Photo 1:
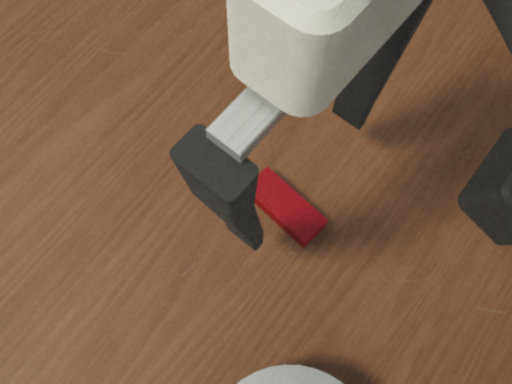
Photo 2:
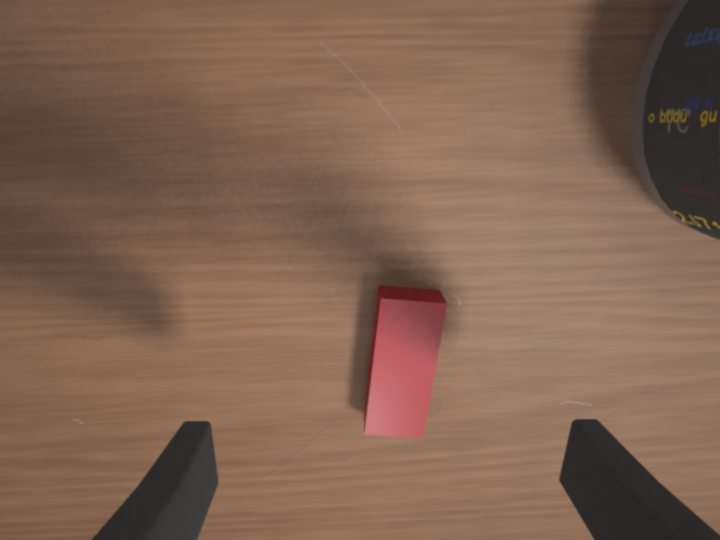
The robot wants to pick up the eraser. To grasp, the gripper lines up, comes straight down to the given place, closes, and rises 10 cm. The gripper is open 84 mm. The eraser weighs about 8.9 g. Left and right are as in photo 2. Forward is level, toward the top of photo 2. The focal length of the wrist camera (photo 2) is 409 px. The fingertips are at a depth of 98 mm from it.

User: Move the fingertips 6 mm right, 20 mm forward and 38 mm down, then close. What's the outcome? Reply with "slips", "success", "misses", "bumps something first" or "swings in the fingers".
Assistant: success

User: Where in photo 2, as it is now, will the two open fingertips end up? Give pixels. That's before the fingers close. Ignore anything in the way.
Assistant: [265, 309] and [534, 309]

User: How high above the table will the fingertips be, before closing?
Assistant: 7 mm
